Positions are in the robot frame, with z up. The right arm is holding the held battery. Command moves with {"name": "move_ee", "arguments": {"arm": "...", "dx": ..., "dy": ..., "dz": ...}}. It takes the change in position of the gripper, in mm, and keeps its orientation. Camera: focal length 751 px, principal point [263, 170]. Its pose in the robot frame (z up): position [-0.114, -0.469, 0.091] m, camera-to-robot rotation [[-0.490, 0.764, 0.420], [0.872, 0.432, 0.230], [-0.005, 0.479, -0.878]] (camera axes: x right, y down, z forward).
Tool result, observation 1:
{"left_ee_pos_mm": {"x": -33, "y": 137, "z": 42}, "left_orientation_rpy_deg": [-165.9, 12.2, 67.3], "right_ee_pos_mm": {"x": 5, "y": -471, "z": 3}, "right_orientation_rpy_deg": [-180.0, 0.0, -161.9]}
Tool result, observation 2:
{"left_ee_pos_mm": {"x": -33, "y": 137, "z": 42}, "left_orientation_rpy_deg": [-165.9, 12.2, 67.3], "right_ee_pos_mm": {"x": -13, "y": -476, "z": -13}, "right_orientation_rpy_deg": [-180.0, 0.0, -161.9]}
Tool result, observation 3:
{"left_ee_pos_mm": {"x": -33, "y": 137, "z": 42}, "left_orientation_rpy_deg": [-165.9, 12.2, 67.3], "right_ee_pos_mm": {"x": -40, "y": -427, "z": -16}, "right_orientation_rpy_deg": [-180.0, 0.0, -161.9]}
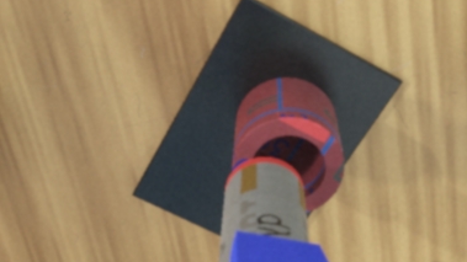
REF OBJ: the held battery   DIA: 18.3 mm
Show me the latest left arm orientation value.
[-165.9, 12.2, 67.3]
